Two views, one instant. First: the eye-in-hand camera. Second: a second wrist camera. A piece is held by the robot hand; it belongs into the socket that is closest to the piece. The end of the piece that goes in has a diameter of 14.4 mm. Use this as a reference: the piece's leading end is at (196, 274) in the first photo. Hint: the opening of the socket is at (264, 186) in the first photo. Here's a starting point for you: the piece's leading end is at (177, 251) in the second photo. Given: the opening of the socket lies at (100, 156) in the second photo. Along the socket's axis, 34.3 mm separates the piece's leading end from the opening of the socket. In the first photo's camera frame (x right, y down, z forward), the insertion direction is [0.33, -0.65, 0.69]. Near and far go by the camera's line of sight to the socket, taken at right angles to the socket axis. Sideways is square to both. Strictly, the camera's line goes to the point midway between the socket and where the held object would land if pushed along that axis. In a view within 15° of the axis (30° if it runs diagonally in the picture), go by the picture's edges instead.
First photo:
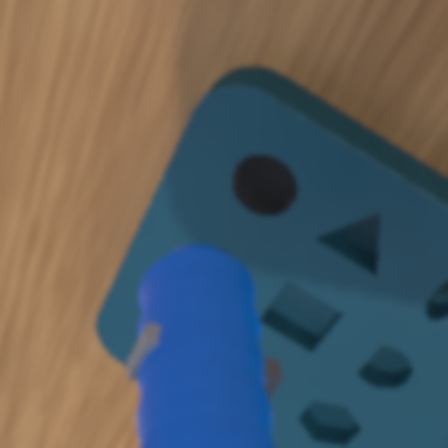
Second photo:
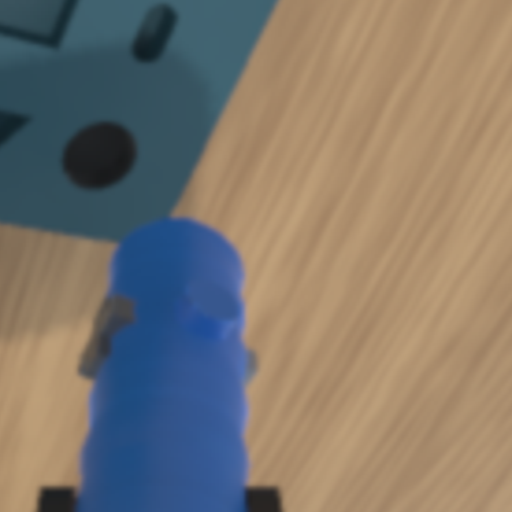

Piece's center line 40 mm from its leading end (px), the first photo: (205, 435)
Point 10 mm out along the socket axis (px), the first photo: (250, 209)
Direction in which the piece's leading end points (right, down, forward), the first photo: [-0.05, -0.70, 0.71]
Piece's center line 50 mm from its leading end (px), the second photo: (163, 485)
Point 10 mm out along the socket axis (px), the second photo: (115, 182)
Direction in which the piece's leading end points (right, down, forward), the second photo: [0.05, -0.67, 0.74]
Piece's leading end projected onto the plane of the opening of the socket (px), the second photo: (115, 152)
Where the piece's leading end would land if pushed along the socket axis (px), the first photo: (250, 184)
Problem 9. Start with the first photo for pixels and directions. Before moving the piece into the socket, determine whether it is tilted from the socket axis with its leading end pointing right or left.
Left
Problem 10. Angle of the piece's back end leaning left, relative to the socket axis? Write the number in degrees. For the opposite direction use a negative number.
-20
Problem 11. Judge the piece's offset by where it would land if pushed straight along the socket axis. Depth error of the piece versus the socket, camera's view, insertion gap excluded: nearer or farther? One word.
farther
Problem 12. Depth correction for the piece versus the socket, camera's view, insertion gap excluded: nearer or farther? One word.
nearer
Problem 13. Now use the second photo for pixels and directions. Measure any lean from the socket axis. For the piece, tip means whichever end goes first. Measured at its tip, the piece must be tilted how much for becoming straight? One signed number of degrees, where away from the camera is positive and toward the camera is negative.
-11°
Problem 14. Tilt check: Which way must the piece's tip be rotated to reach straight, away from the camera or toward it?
The tip must be rotated 11° toward the camera.
